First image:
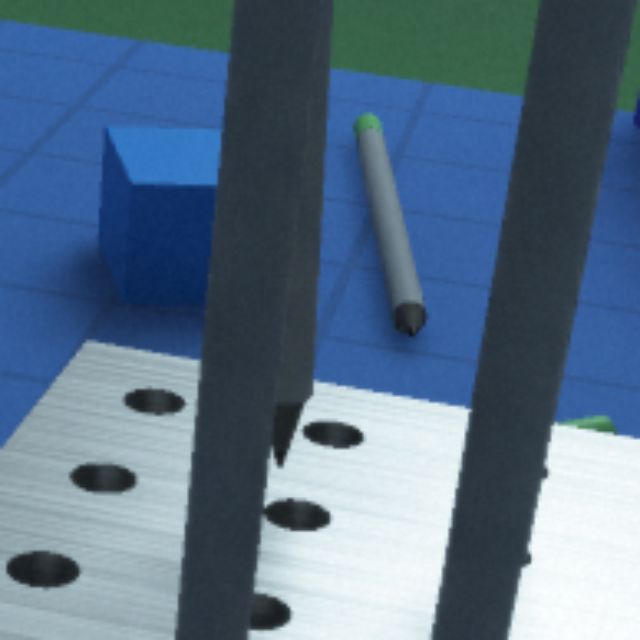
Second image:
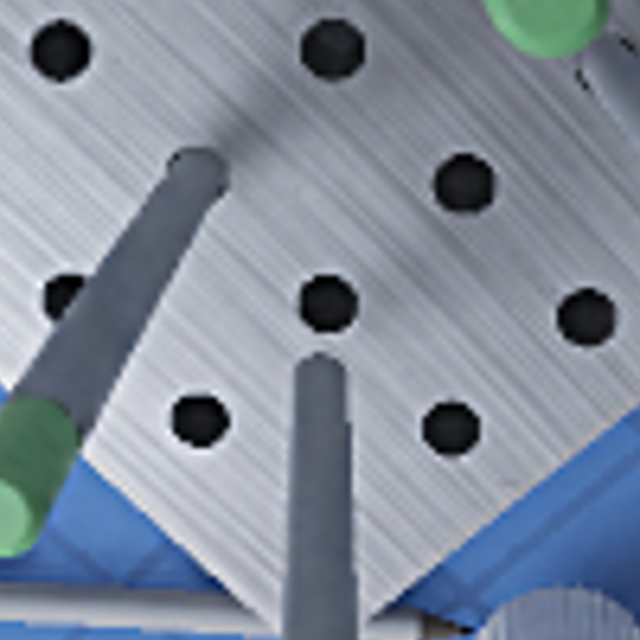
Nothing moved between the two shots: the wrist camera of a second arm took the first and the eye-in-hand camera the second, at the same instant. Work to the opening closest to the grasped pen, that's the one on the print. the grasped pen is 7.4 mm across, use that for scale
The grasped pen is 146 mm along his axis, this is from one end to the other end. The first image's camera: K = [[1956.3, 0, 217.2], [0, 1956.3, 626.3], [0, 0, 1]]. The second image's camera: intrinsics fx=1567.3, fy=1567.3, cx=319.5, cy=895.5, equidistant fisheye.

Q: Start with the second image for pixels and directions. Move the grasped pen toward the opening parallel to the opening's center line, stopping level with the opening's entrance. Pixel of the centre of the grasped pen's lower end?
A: [321, 344]

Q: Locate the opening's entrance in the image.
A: [327, 304]

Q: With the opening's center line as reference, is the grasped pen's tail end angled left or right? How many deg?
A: right, 3 degrees

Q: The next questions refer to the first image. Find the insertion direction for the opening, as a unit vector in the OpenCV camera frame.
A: [-0.09, 0.85, 0.51]

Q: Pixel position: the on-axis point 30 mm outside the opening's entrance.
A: [326, 288]

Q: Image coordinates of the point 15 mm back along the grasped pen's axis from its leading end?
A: [284, 355]

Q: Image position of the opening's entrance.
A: [297, 515]

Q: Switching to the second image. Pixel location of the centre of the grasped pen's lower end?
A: [320, 352]

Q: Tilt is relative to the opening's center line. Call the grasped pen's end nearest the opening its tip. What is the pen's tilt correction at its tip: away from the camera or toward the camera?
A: The tip needs 2° away from the camera.

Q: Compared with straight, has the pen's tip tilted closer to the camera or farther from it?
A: Closer to the camera.

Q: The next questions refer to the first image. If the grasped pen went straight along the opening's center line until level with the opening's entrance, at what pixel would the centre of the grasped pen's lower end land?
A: [276, 493]

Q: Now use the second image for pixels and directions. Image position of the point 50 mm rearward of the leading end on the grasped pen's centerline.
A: [320, 512]

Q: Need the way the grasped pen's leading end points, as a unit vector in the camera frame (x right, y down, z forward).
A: [0.00, -0.64, 0.76]

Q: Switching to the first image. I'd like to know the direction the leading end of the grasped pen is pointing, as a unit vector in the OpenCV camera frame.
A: [-0.02, 0.86, 0.51]

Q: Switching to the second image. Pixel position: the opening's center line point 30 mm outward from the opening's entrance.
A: [314, 373]

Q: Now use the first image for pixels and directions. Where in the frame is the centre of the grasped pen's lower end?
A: [279, 466]

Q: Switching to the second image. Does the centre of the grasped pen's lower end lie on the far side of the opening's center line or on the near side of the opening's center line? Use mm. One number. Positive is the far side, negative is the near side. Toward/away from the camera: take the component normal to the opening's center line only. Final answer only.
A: 6

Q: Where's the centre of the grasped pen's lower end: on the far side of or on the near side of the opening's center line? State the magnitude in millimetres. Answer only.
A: far side, 6 mm

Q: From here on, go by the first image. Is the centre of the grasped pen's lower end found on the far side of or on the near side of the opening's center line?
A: far side
